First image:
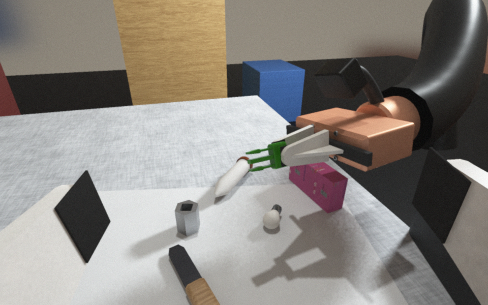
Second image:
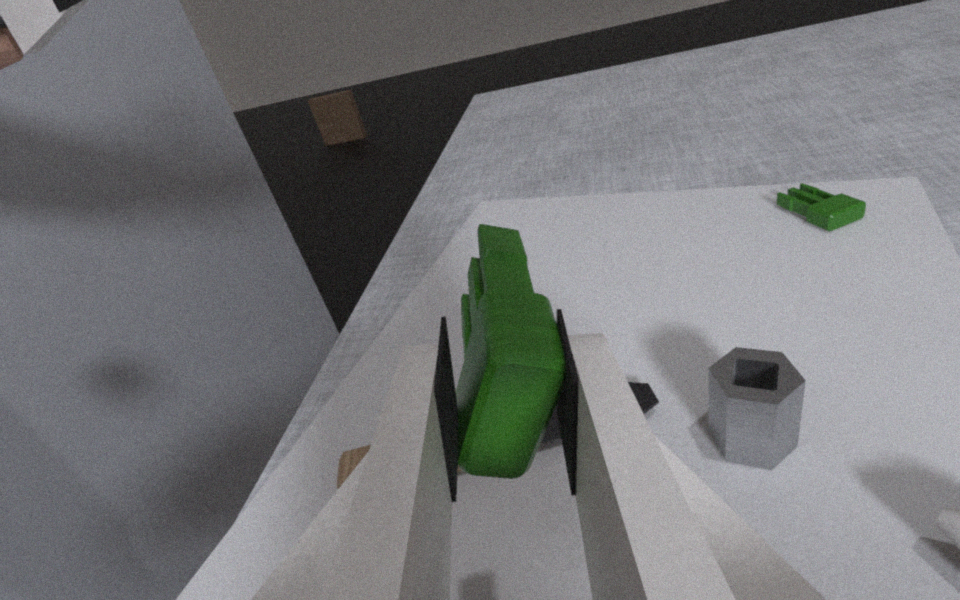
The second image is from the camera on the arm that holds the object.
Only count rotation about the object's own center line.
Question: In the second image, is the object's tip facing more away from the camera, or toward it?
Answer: away

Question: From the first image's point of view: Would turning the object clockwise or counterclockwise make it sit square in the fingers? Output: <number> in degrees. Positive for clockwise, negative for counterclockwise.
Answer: 17

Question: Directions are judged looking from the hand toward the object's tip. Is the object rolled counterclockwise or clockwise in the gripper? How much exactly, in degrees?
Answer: clockwise, 17°
